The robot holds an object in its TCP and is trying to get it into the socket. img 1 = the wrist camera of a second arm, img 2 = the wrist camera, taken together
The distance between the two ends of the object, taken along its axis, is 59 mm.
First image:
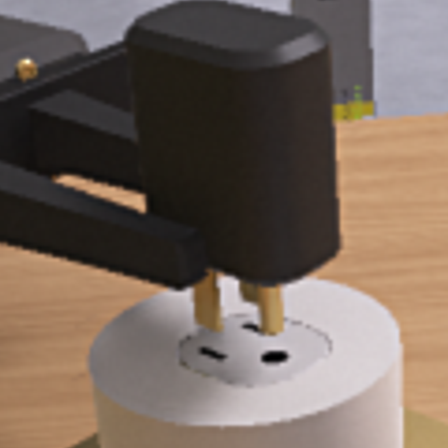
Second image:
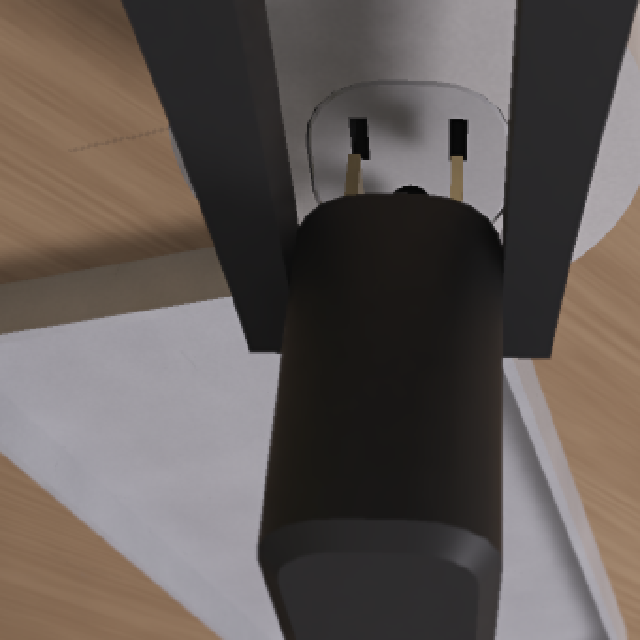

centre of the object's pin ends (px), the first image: [250, 322]
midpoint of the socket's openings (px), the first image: [253, 348]
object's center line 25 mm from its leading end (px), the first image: [240, 203]
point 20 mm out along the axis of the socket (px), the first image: [245, 256]
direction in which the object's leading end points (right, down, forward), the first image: [0.07, 0.82, 0.57]
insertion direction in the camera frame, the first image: [0.07, 0.82, 0.57]
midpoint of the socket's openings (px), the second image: [409, 169]
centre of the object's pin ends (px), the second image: [408, 200]
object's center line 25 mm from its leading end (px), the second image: [399, 356]
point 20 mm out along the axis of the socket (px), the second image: [403, 286]
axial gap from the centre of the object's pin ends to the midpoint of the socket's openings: 5.7 mm
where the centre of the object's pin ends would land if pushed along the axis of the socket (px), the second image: [409, 169]
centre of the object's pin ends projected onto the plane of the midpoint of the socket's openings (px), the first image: [253, 348]
